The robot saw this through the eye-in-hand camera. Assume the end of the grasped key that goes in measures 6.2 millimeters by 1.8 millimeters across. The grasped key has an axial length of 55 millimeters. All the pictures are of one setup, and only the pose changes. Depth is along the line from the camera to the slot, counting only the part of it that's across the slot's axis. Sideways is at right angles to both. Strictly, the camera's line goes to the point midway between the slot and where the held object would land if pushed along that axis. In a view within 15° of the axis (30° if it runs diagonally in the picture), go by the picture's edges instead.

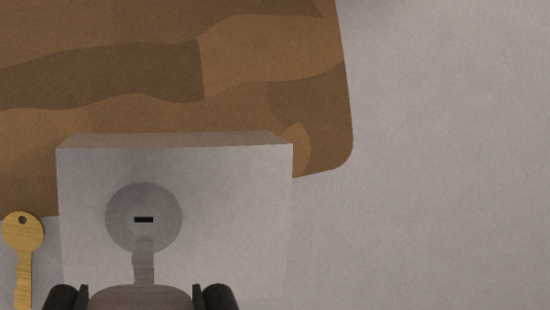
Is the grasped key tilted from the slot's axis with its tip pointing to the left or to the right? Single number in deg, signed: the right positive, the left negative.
0
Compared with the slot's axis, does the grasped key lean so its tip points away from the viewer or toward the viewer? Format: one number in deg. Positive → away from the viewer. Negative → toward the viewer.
0
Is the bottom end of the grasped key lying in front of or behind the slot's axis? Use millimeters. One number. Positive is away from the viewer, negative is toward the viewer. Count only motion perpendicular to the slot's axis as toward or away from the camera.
0.0
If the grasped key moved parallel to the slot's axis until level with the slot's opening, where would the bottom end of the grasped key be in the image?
(143, 219)
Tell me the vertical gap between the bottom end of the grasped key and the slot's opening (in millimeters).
16.9 mm

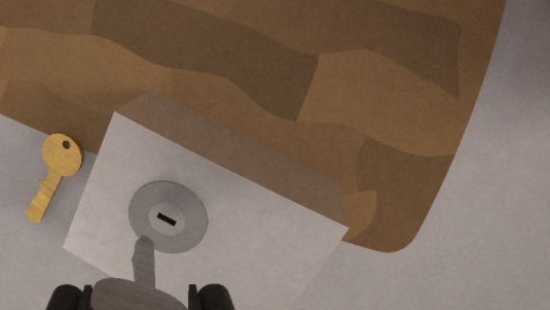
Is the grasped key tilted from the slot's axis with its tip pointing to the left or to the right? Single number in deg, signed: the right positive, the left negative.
-12
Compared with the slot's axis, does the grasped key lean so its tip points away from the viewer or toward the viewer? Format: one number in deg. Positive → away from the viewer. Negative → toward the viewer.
+17
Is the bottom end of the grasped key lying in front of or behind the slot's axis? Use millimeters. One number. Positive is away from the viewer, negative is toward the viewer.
+3.4
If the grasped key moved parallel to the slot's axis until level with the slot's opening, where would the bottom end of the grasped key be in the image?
(154, 221)
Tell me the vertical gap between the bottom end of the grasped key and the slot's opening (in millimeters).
10.8 mm

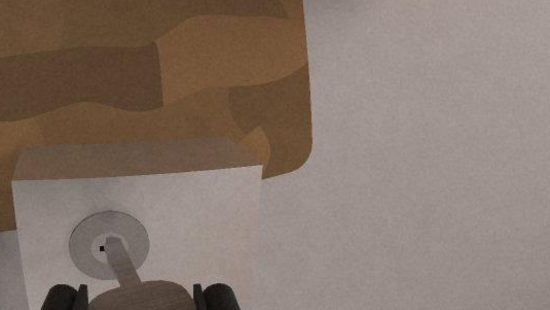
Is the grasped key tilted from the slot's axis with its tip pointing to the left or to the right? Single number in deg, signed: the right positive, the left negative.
-4
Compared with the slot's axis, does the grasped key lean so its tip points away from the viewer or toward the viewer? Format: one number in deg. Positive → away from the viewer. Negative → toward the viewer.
+7
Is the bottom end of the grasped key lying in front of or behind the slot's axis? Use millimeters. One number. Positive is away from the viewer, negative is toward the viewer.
-8.0
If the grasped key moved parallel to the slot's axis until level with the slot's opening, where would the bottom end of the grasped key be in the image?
(106, 227)
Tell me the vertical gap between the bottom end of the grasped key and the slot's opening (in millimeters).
7.9 mm

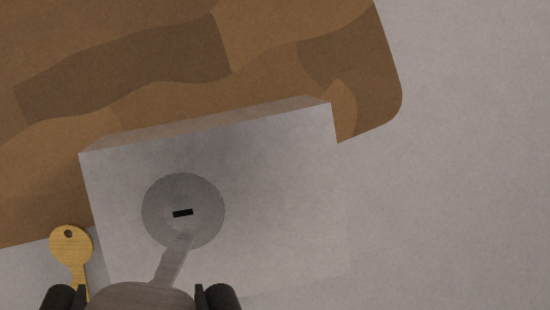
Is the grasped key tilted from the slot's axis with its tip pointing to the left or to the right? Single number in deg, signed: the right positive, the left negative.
+9
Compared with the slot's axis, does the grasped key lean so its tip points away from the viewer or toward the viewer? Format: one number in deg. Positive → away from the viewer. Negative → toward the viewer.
-2
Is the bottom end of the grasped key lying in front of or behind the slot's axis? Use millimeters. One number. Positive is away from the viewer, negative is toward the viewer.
+3.9
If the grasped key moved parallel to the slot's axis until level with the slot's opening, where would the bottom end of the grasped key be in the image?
(186, 225)
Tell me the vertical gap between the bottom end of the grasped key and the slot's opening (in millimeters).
8.3 mm

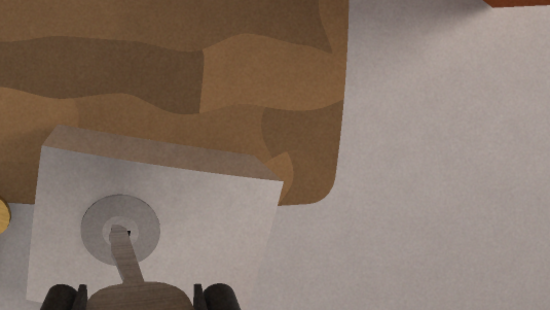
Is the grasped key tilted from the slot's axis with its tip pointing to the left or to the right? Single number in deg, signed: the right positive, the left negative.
-8
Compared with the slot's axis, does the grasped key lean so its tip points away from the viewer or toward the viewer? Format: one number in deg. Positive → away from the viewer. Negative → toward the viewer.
-1
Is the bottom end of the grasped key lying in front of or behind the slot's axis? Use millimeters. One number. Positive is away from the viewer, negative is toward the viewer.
-7.5
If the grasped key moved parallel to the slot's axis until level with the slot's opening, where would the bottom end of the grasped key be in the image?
(115, 211)
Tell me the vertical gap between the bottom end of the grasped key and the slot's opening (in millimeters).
12.1 mm

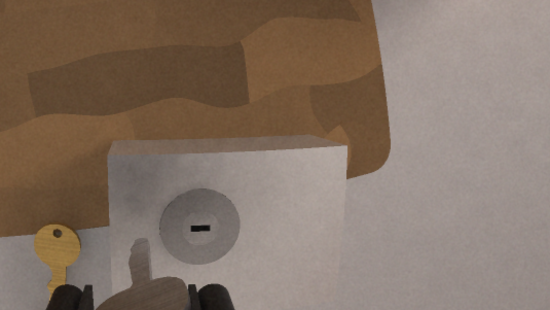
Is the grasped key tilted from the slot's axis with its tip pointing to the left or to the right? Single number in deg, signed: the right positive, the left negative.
0
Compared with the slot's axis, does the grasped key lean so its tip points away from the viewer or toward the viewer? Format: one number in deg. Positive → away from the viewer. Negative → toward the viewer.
0
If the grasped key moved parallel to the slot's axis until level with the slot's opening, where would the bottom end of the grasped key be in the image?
(138, 232)
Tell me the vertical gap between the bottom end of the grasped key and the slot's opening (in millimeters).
8.2 mm

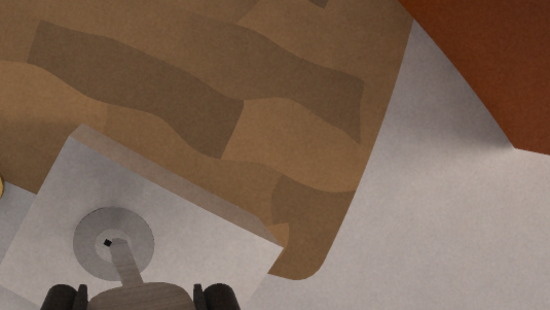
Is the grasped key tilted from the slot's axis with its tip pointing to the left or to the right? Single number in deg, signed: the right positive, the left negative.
-9
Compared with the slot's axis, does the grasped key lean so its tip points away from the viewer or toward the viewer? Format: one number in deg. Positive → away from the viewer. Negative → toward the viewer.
+2
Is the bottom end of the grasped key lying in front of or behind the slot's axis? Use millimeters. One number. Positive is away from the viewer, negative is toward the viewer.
-5.1
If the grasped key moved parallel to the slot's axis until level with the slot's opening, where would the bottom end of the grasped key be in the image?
(116, 232)
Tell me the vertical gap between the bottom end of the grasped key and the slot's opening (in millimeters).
7.6 mm
